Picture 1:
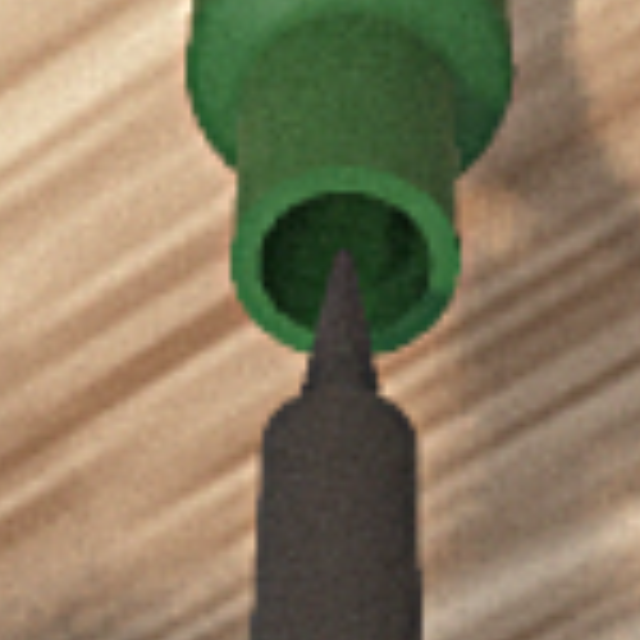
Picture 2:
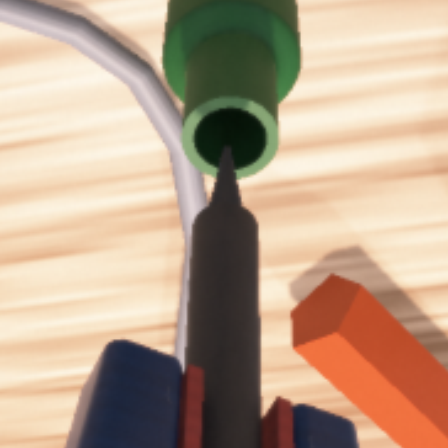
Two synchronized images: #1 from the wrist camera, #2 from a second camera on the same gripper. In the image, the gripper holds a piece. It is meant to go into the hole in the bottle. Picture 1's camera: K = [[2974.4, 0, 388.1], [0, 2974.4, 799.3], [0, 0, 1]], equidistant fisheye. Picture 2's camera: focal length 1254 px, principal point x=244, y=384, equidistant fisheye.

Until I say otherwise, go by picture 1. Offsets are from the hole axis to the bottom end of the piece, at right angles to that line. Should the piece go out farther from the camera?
Yes
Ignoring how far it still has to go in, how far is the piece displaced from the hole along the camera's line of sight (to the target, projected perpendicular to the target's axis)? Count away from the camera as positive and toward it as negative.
-1.3 mm
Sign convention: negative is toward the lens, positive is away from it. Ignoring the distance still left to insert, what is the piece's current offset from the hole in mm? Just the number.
-1.3
